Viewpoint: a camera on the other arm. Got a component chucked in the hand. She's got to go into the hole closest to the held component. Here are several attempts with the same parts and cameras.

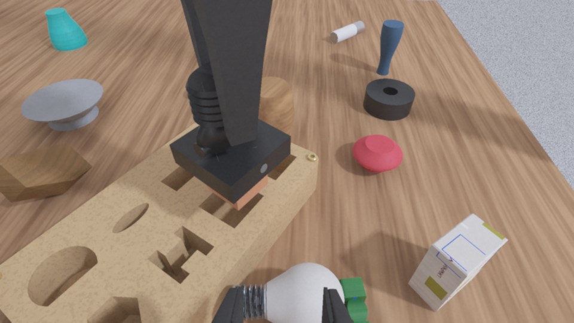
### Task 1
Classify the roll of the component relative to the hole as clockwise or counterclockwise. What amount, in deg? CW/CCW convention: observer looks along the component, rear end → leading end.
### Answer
clockwise, 4.9°
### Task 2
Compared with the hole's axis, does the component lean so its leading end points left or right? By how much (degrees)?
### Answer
left, 0.9°
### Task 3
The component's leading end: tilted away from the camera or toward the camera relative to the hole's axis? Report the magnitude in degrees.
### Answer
away, 1.1°
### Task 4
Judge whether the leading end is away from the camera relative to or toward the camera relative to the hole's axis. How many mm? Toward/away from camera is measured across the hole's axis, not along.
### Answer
away, 3 mm
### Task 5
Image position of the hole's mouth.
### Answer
x=231, y=201
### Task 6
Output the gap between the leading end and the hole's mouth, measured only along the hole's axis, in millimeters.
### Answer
8 mm

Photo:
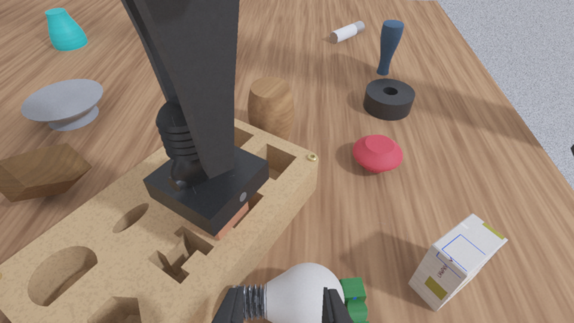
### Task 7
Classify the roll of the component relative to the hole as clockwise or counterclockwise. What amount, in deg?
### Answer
counterclockwise, 0.6°
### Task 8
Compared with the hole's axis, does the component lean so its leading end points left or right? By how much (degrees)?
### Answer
left, 1.0°
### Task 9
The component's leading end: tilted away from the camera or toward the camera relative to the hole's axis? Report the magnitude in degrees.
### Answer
toward, 0.8°
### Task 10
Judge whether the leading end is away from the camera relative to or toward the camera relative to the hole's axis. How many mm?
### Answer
toward, 8 mm
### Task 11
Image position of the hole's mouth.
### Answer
x=231, y=201
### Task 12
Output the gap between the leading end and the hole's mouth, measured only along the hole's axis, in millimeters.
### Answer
0 mm

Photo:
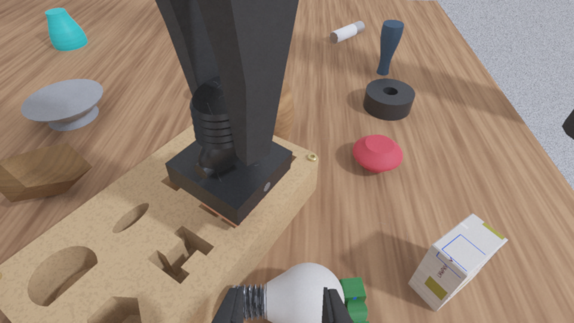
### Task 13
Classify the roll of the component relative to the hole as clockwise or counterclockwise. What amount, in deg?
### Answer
clockwise, 0.1°
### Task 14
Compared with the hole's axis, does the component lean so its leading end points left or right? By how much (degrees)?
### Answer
left, 4.1°
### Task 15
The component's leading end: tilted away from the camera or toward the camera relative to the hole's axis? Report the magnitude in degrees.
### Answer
away, 4.0°
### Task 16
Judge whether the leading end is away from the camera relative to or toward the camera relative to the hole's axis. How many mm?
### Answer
toward, 7 mm
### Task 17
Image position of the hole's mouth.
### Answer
x=231, y=201
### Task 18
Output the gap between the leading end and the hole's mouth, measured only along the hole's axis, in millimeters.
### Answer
7 mm

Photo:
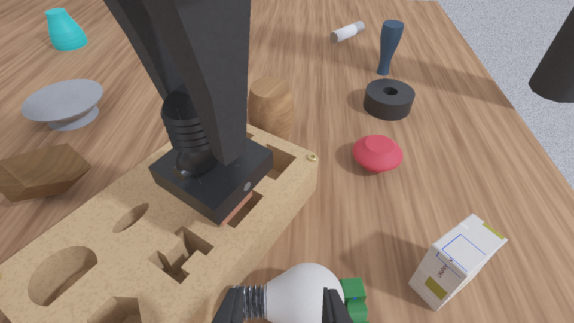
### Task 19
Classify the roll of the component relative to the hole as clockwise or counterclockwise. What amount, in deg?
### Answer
clockwise, 0.9°
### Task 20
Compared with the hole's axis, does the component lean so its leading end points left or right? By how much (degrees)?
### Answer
left, 0.1°
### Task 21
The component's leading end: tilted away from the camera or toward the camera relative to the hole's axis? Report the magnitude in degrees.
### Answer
away, 4.1°
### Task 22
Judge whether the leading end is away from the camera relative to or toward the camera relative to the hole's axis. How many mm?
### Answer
toward, 2 mm
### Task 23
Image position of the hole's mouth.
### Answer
x=231, y=201
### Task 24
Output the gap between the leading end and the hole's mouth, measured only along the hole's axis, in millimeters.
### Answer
4 mm

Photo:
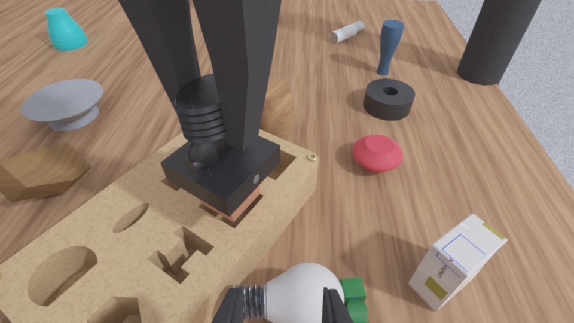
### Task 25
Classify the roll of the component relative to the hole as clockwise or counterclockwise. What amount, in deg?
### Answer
0.0°
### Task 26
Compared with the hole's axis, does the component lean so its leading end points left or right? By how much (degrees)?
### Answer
0.0°
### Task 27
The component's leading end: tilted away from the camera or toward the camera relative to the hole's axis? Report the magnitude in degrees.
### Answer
0.0°
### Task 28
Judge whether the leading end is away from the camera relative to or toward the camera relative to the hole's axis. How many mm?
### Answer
0 mm
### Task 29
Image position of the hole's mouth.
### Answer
x=231, y=201
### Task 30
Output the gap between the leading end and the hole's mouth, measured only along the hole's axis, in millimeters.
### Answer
2 mm

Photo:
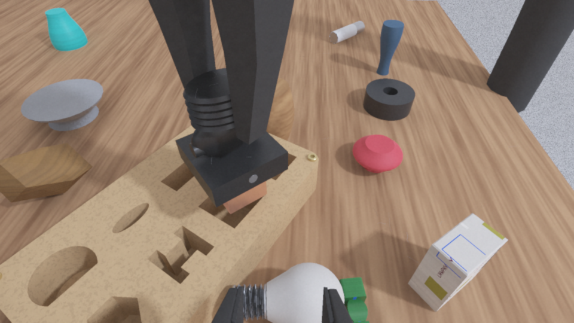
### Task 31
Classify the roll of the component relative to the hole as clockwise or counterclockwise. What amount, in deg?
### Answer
clockwise, 20.6°
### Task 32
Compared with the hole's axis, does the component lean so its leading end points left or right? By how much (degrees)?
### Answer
0.0°
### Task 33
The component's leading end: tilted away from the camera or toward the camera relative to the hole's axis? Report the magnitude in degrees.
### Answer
0.0°
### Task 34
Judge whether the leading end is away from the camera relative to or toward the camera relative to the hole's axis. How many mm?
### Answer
away, 4 mm
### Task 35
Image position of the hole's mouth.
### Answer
x=231, y=201
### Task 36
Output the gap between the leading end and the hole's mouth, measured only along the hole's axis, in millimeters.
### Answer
2 mm

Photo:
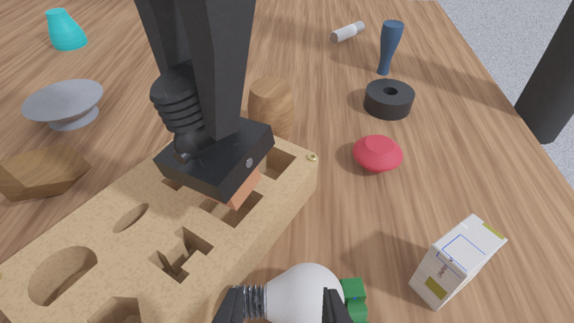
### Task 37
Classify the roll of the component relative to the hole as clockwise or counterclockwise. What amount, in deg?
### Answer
counterclockwise, 2.3°
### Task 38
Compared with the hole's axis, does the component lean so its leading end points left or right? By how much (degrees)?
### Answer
right, 8.9°
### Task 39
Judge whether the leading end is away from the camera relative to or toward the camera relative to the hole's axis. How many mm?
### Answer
away, 2 mm
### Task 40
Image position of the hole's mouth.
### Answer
x=231, y=201
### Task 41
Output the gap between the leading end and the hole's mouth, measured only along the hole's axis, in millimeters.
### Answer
9 mm

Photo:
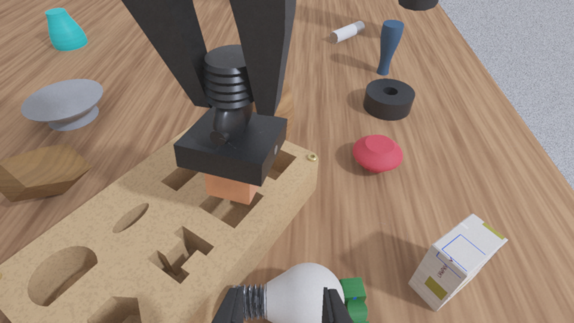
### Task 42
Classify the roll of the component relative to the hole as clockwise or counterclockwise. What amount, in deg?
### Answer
counterclockwise, 18.0°
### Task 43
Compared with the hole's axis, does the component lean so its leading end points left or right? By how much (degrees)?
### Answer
left, 6.6°
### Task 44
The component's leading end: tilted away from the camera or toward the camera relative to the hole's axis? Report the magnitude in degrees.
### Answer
toward, 6.2°
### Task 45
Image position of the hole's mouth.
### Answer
x=231, y=201
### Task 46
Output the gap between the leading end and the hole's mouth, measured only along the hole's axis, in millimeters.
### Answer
13 mm
